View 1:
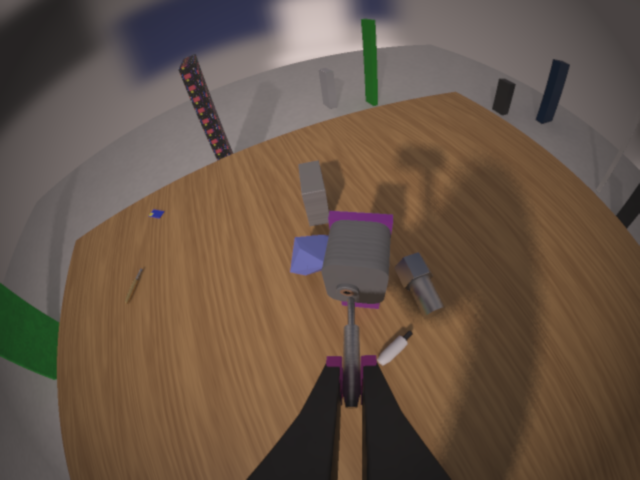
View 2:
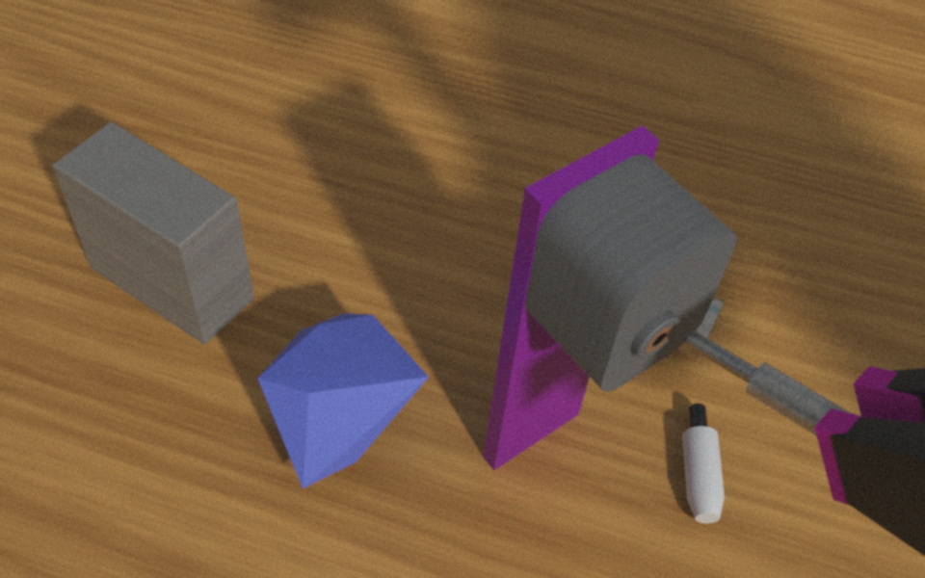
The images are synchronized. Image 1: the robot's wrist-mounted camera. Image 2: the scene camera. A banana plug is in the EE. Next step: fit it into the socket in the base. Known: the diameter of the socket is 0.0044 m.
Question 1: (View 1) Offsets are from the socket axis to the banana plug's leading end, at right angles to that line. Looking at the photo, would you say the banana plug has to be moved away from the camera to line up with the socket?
Yes

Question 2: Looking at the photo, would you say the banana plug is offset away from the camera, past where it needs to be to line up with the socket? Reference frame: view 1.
No

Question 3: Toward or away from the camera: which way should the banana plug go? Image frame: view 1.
Away from the camera

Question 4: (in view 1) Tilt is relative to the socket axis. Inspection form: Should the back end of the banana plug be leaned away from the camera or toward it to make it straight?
The back end should be leaned 10.8° away from the camera.

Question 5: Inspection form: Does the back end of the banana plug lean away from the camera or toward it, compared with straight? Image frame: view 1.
The back end leans 10.8° toward the camera.

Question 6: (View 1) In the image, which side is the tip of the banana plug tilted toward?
Left

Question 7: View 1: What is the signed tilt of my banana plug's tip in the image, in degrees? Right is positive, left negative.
-7.6°

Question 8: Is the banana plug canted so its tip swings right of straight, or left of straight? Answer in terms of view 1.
Left

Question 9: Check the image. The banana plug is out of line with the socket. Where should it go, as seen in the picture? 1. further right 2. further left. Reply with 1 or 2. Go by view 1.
2

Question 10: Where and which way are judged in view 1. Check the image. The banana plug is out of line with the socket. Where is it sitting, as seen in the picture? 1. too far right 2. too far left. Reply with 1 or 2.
1

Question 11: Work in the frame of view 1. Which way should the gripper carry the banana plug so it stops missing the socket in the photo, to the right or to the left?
It should carry it to the left.
